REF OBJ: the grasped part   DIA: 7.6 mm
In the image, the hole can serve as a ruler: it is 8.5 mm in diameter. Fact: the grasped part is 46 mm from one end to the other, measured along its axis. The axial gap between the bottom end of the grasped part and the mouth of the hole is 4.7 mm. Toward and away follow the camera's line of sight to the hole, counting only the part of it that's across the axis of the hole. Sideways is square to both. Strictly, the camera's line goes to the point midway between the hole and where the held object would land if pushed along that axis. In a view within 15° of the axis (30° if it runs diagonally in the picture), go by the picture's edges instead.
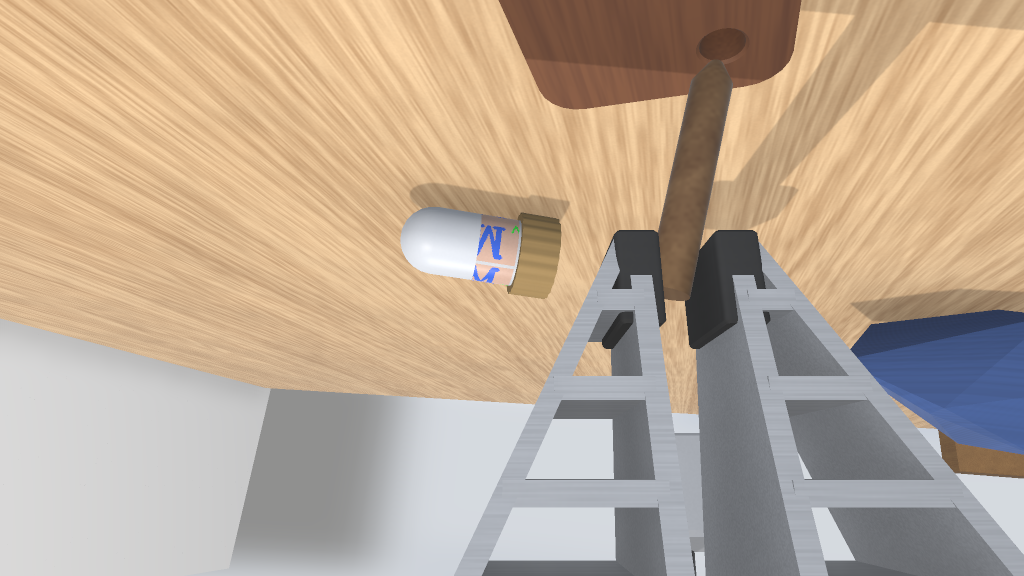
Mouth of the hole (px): (722, 47)
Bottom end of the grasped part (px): (715, 63)
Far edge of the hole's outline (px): (722, 62)
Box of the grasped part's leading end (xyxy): [709, 59, 722, 68]
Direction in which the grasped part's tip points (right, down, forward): [0.26, -0.94, 0.21]
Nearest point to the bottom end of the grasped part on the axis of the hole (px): (722, 67)
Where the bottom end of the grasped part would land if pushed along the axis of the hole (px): (715, 43)

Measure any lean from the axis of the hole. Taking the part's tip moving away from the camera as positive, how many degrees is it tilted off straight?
-2°

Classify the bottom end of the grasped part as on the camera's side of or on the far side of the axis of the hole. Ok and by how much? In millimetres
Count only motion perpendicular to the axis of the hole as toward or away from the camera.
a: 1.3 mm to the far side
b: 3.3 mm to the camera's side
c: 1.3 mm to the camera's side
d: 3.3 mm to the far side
c

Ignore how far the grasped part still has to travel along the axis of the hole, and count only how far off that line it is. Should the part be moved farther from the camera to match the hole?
Yes
